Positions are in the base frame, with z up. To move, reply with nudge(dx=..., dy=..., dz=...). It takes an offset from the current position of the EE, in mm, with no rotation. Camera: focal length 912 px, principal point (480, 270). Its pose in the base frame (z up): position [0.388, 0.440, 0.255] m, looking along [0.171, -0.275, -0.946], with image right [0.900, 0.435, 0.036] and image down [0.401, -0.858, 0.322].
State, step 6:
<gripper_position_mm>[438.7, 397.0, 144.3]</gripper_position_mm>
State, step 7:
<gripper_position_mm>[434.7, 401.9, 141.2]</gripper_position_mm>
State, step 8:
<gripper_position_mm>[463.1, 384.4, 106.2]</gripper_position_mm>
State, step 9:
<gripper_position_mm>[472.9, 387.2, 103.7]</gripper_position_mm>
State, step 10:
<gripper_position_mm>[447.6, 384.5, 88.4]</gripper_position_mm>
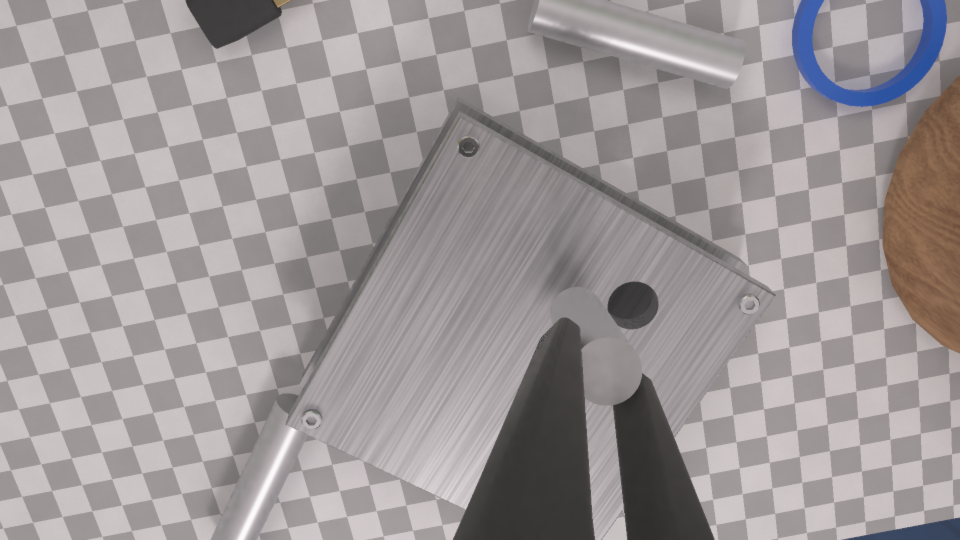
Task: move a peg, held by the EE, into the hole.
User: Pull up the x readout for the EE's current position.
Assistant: 447.6 mm
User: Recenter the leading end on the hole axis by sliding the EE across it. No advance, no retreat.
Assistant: nudge(dx=16.0, dy=4.9, dz=0.0)
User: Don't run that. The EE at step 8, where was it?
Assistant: [463.1, 384.4, 106.2]
